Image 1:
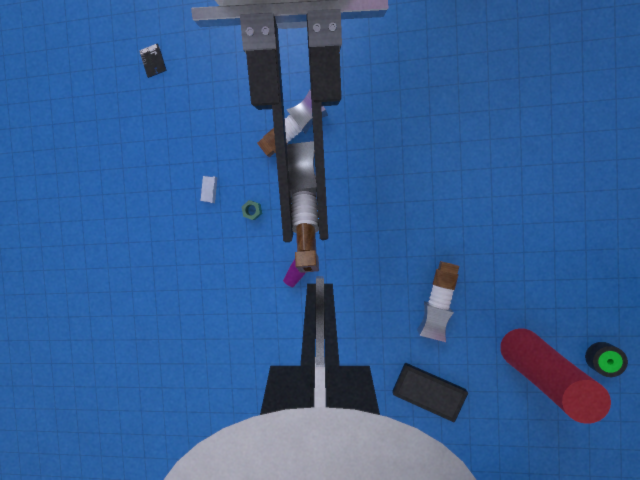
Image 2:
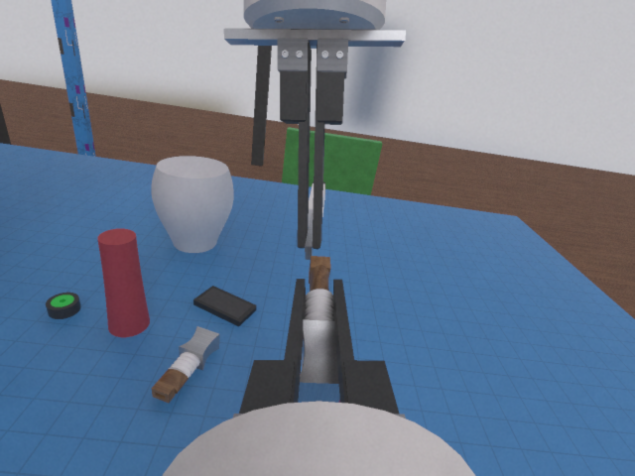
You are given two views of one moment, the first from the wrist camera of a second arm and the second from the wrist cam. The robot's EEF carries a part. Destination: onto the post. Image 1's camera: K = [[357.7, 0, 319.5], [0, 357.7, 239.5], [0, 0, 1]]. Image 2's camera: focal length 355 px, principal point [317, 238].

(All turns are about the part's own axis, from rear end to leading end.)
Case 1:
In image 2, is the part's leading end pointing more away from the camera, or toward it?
Away
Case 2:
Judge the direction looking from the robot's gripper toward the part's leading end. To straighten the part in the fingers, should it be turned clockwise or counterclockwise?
Counterclockwise
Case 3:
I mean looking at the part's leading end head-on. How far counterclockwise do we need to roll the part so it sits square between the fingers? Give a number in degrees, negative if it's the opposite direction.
-5.5
